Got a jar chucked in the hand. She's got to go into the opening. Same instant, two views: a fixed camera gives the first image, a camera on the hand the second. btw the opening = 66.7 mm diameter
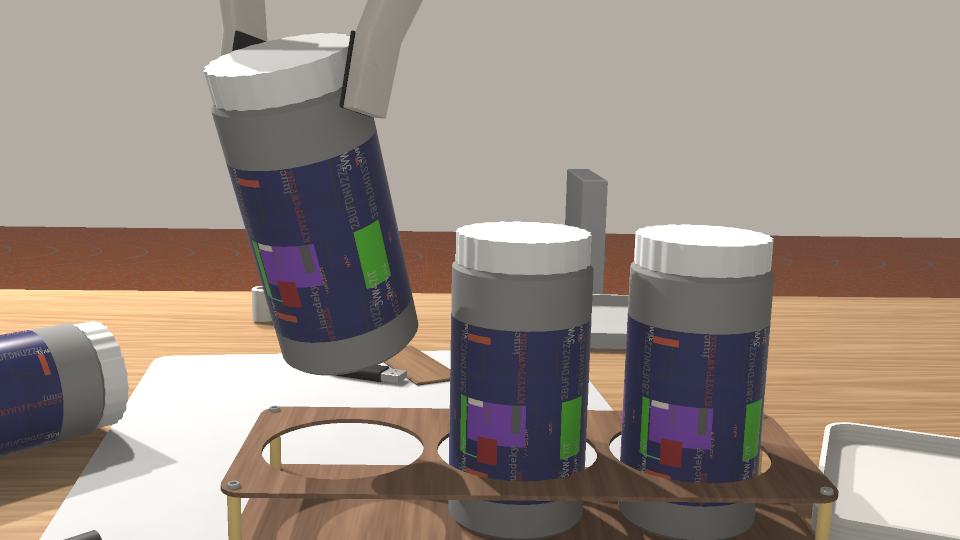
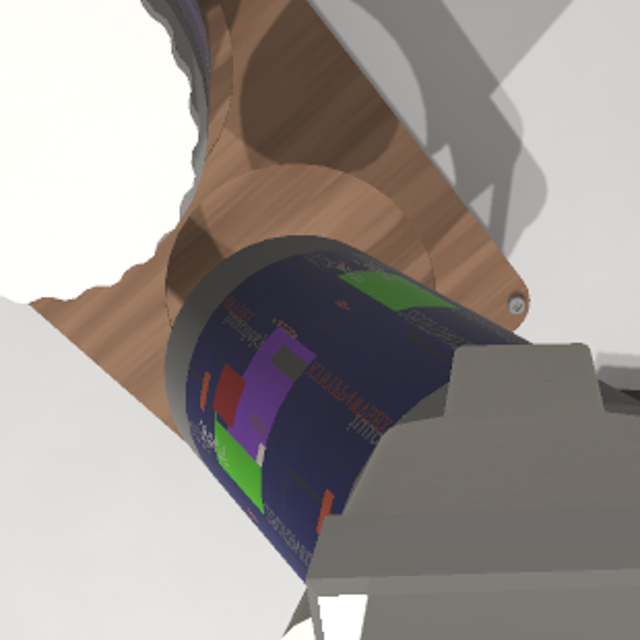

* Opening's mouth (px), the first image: (343, 446)
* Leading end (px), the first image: (351, 339)
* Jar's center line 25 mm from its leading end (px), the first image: (337, 286)
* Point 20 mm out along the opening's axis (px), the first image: (343, 400)
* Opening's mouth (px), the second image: (305, 302)
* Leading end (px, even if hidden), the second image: (296, 366)
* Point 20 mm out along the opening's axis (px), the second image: (311, 327)
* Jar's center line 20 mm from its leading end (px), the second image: (333, 396)
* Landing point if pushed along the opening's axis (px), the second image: (284, 304)
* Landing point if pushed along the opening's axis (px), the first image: (351, 442)
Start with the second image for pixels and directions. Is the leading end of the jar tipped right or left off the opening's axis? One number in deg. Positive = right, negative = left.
-18
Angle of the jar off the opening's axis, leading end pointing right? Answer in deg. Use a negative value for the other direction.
-18
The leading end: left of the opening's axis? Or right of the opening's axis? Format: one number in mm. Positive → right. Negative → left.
-5
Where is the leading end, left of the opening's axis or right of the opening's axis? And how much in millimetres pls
5 mm left
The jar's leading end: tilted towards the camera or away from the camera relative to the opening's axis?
Towards
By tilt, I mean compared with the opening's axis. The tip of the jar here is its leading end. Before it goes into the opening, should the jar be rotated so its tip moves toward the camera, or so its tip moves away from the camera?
It should be rotated so its tip moves away from the camera.
